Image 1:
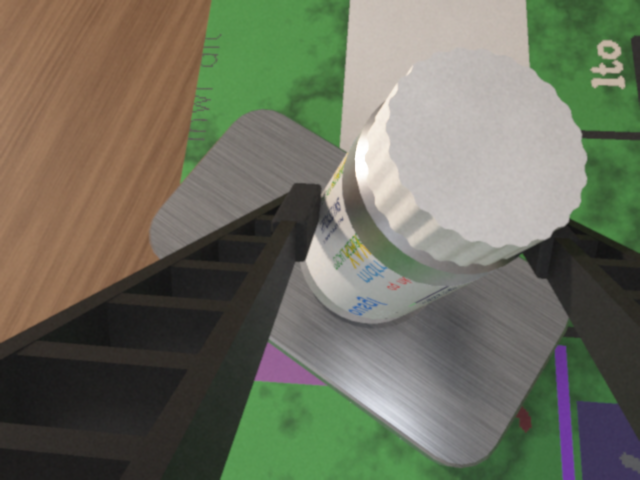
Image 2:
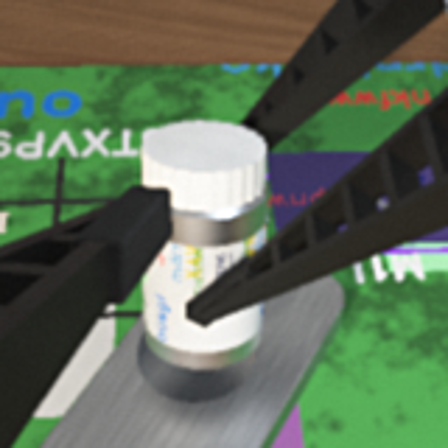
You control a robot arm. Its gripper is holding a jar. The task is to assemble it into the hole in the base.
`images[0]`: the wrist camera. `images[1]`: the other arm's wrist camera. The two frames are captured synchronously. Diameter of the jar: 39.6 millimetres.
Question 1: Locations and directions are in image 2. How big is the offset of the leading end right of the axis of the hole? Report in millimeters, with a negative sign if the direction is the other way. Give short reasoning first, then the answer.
Leading end at (203, 337), hole at (196, 352)
Gap along the axis ≈ 12.3 mm
Pushed straight in, it lands at (203, 357)
Its miss has a component of 7.6 px right
Scale that way ≈ 2.82 px/mm
Offset = 7.6 / 2.82 = 2.7 mm
=> +2.7
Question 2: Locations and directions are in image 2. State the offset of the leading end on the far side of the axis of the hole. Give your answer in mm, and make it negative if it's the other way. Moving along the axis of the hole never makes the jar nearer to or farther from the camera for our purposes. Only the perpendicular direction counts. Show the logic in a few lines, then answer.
Image 2: leading end at (203, 337), hole at (196, 352)
Image 1: leading end at (365, 255), hole at (372, 260)
Let g be the gap along the axis, d the offset away from image 2's camera, and s the offset to the right in image 2
s ≈ 2.7 mm
In image 2 it looks 5.4 mm out along the axis: 0.58 g + 0.81 d - 0.01 s = 5.4
In image 1 it looks -2.2 mm across the axis (right is positive): 1.0 d + 0.02 s = -2.2
Solving: g = 12.5 mm, d = -2.3 mm
=> -2.3
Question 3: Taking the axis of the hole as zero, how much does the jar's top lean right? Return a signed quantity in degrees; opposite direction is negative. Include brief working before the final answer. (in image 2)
Leading end at (203, 337)
50 mm back along its center line: (204, 209)
If it were straight, that would be at (201, 238)
The difference has a component of 3.4 px right
At about 3.24 px/mm, that's 3.4 / 3.24 = 1.0 mm
Its top leans asin(1.0 / 50) = 1° that way, so its leading end points left
=> +1
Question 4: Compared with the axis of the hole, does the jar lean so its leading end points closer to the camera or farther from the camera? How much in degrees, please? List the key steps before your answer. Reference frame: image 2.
Leading end at (203, 337)
50 mm back along its center line: (204, 209)
If it were straight, that would be at (201, 238)
The difference has a component of 33.1 px farther from the camera
At about 2.34 px/mm, that's 33.1 / 2.34 = 14.1 mm
Its top leans asin(14.1 / 50) = 16° that way, so its leading end points closer to the camera
=> 16 deg closer
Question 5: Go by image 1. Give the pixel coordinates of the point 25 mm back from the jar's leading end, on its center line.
(395, 228)
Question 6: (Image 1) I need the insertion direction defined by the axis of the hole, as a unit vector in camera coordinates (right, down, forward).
[0.06, 0.35, 0.94]
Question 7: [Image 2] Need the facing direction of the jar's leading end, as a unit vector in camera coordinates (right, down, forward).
[-0.05, 0.84, 0.55]
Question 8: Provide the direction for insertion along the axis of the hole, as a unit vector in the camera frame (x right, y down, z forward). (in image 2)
[-0.05, 0.65, 0.76]
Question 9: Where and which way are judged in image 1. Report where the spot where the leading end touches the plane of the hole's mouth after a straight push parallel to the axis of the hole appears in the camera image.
(364, 268)
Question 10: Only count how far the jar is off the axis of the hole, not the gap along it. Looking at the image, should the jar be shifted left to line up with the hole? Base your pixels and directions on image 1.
No
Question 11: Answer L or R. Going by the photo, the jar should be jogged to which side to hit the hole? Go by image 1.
R
